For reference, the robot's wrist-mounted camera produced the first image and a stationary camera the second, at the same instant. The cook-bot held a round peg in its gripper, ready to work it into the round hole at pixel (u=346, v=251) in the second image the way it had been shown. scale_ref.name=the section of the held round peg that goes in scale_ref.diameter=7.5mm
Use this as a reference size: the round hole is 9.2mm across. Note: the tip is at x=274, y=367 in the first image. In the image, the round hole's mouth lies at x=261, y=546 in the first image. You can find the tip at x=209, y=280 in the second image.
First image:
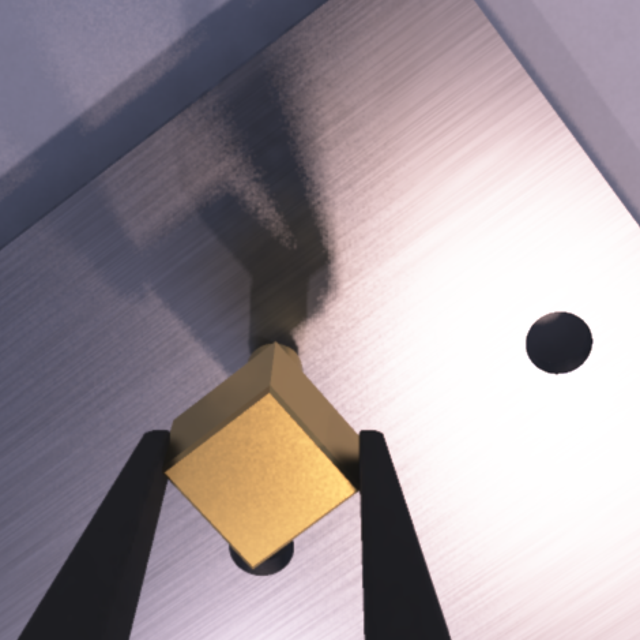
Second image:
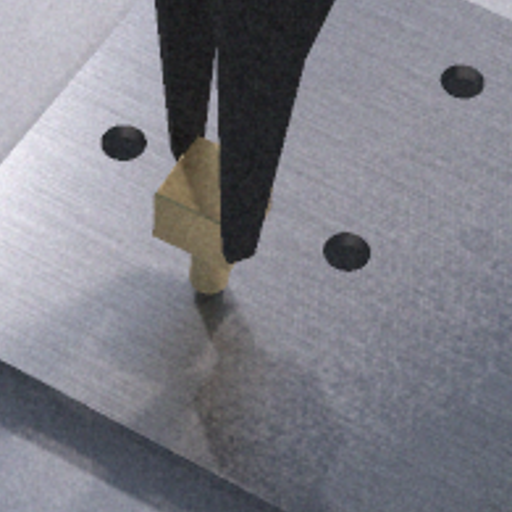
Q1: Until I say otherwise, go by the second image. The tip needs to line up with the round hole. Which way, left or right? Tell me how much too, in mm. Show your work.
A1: Tip at x=209, y=280, round hole at x=346, y=251
Gap along the axis ≈ 1.6 mm
Pushed straight in, it lands at x=208, y=285
Its miss has a component of 134.2 px left
Scale that way ≈ 5.24 px/mm
Offset = 134.2 / 5.24 = 25.6 mm
Answer: 25.6 mm right
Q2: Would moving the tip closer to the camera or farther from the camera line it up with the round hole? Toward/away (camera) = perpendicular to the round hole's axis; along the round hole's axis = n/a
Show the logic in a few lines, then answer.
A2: The second image: tip at x=209, y=280, round hole at x=346, y=251
The first image: tip at x=274, y=367, round hole at x=261, y=546
Let g be the gap along the axis, d the offset away from the second image's camera, and s the offset to the right in the second image
s ≈ -25.6 mm
In the second image it looks -9.0 mm out along the axis: 0.59 g + 0.8 d + 0.04 s = -9.0
In the first image it looks -0.9 mm across the axis (right is positive): 0.93 d - 0.37 s = -0.9
Solving: g = 1.6 mm, d = -11.2 mm
Answer: farther
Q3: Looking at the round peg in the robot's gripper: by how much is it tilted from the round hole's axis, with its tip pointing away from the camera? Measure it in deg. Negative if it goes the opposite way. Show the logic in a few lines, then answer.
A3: Tip at x=209, y=280
30 mm back along its center line: x=214, y=182
If it were straight, that would be at x=214, y=182
The difference has a component of 0.0 px farther from the camera
At about 4.47 px/mm, that's 0.0 / 4.47 = 0.0 mm
Its rear end leans asin(0.0 / 30) = 0° that way
Answer: 0
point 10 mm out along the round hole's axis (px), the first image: x=257, y=588
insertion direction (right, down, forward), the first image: [0.00, -0.25, 0.97]
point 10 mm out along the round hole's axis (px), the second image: x=351, y=220
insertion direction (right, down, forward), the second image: [-0.05, 0.64, 0.76]
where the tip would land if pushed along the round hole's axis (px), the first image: x=275, y=362
